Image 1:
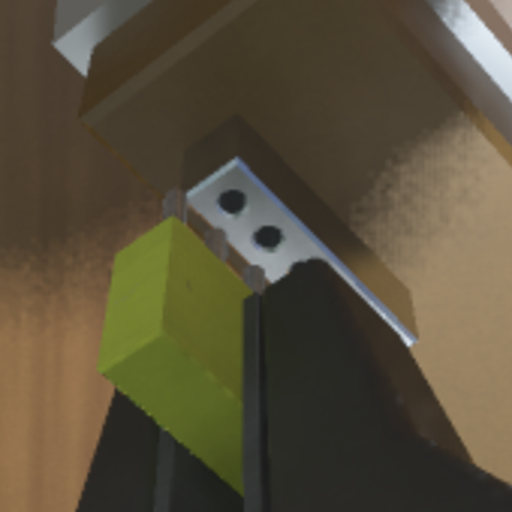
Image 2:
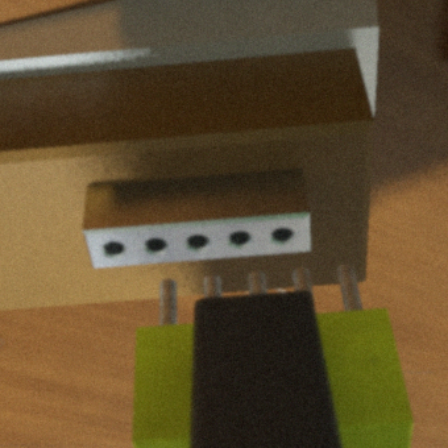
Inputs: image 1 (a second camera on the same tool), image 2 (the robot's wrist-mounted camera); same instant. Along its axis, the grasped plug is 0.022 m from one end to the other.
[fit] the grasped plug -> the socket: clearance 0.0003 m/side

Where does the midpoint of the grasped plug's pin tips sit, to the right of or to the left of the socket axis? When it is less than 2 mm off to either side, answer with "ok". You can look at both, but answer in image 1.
left
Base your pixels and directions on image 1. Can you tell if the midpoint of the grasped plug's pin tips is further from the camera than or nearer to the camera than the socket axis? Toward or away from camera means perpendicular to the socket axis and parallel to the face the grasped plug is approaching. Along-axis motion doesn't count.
nearer
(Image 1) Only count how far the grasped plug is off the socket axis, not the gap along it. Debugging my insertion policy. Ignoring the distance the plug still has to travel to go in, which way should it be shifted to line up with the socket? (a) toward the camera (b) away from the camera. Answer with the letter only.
b
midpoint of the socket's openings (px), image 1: [303, 273]
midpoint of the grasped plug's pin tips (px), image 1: [254, 273]
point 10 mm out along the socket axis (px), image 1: [307, 344]
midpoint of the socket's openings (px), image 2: [197, 243]
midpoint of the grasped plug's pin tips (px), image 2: [256, 277]
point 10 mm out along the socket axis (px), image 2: [199, 308]
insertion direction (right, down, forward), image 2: [-0.02, -0.68, 0.73]
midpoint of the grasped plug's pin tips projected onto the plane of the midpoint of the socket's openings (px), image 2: [252, 236]
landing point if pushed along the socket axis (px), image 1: [253, 231]
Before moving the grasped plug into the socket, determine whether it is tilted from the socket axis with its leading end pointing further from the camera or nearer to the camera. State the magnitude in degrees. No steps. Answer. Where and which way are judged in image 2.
1° further
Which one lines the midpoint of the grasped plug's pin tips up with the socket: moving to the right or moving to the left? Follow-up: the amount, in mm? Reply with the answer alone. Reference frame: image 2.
6.6 mm left
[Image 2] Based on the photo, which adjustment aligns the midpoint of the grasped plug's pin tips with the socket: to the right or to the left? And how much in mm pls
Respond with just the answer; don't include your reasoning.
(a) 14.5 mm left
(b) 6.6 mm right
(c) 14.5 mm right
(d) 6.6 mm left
d
